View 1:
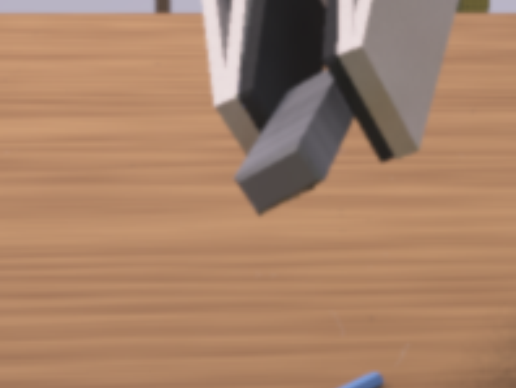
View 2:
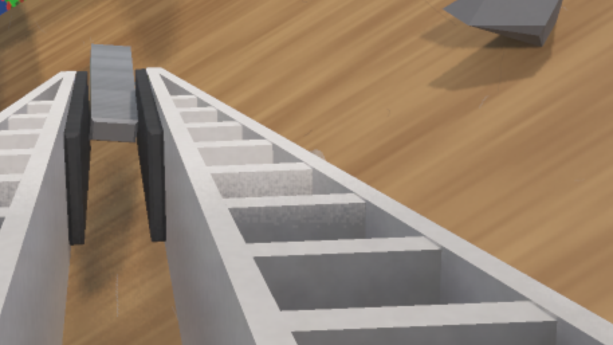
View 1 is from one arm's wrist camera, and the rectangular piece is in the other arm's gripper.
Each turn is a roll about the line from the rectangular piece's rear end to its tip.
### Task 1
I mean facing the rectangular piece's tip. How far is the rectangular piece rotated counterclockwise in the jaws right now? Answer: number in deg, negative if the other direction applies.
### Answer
7.1
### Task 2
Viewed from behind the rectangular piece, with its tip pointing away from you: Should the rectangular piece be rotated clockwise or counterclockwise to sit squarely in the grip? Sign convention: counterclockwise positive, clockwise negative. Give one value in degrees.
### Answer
7.1
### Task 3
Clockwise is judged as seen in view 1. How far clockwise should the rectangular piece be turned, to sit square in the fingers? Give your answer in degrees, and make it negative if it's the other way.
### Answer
7.1
